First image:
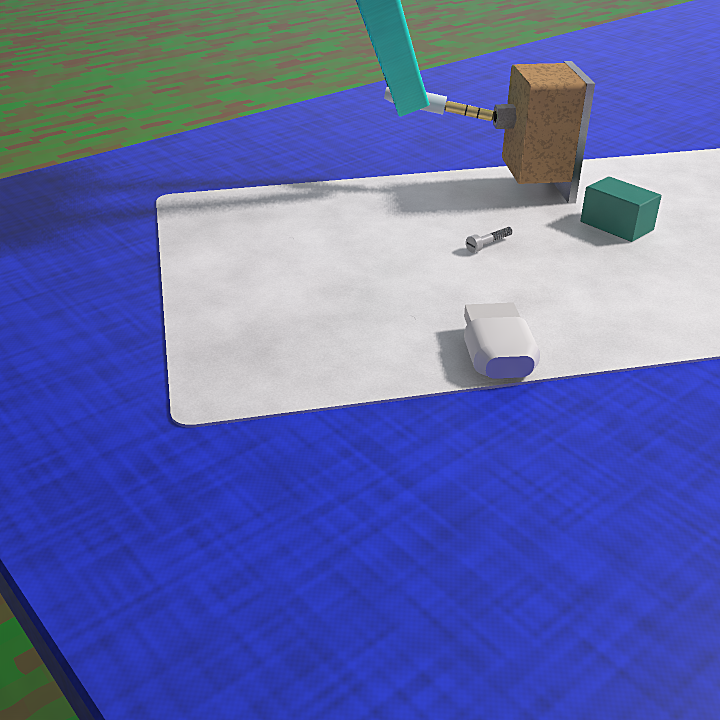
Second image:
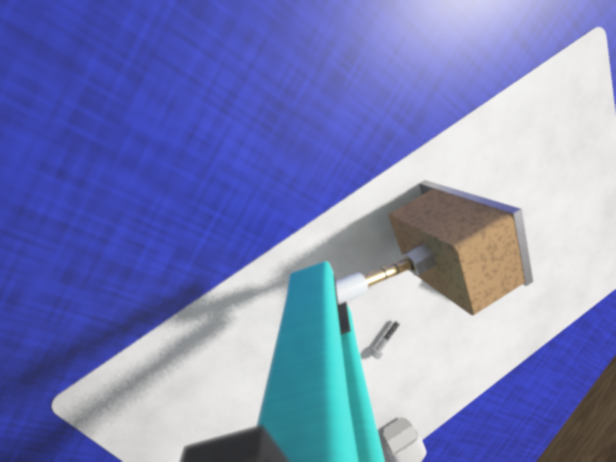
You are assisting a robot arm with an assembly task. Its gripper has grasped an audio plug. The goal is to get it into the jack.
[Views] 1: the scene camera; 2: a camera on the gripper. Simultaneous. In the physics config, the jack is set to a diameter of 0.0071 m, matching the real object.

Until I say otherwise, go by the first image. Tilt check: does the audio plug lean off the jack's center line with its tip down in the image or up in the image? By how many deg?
down, 13.6 degrees

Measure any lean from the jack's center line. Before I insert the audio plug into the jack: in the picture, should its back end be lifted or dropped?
Dropped

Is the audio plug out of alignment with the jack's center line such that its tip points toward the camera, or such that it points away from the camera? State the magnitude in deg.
toward, 11.9 degrees

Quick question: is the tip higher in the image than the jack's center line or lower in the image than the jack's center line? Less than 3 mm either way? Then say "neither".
neither

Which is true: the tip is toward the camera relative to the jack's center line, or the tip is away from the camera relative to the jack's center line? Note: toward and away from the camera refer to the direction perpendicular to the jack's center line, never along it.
away
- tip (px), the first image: (493, 116)
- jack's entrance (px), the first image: (495, 116)
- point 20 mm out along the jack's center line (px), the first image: (462, 117)
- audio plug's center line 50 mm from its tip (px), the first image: (412, 98)
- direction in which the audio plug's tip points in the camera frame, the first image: [0.97, 0.23, -0.04]
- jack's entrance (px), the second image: (410, 264)
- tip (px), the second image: (408, 263)
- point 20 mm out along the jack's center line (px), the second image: (378, 283)
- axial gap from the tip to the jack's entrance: 0.8 mm
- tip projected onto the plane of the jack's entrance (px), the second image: (409, 263)
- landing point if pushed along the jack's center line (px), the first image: (495, 116)
